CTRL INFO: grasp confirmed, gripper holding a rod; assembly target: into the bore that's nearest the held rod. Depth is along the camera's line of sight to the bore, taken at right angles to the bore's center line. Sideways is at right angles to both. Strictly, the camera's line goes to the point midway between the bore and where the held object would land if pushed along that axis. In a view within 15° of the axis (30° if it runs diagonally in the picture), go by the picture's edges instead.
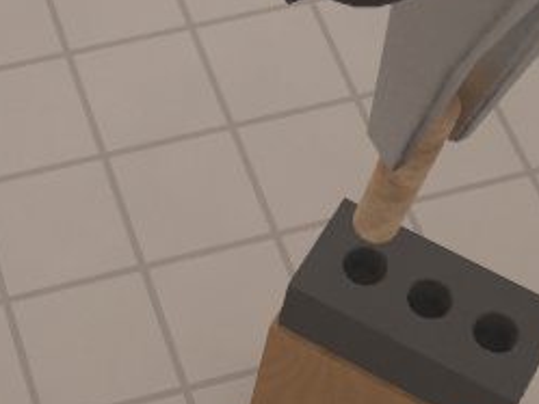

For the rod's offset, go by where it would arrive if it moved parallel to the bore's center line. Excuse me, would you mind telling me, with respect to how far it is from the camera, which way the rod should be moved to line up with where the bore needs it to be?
Farther from the camera
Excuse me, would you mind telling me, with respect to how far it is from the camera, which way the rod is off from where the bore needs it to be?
Too near the camera
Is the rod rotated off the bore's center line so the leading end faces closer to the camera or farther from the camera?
Farther
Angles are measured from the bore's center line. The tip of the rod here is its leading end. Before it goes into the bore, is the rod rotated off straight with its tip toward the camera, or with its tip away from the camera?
It's rotated with its tip away from the camera.
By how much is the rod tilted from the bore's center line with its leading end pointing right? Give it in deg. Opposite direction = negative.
-3.3
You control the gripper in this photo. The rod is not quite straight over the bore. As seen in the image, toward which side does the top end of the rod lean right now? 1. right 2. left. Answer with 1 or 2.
1
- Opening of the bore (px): (365, 265)
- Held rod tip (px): (376, 221)
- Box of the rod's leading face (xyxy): [353, 201, 399, 242]
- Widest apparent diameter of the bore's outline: 45 px
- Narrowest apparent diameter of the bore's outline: 37 px
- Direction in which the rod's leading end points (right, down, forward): [-0.03, 0.31, 0.95]
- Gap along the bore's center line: 21.1 mm
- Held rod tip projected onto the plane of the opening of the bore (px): (359, 268)
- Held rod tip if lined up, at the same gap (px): (382, 218)
